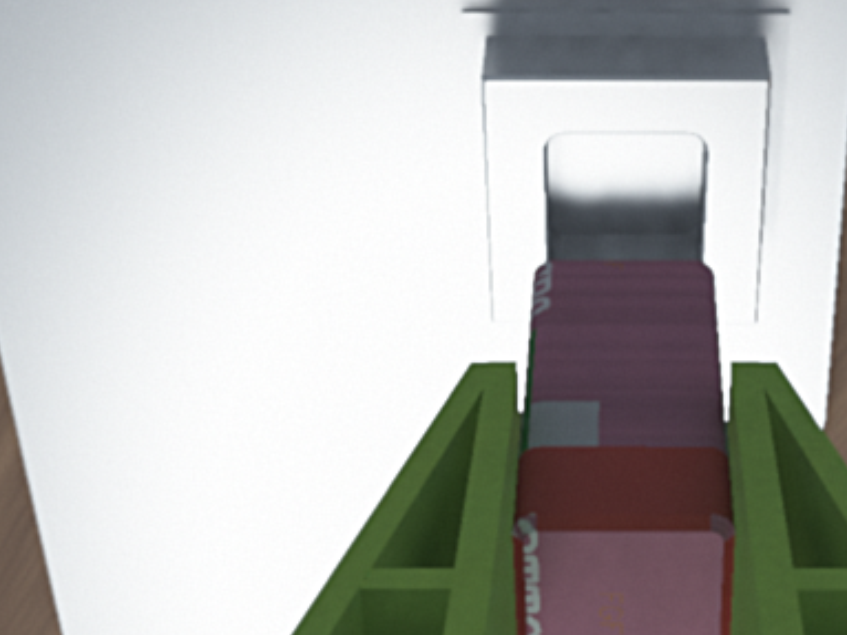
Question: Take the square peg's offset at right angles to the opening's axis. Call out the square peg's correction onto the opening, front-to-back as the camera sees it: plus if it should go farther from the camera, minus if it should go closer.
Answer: +4 mm
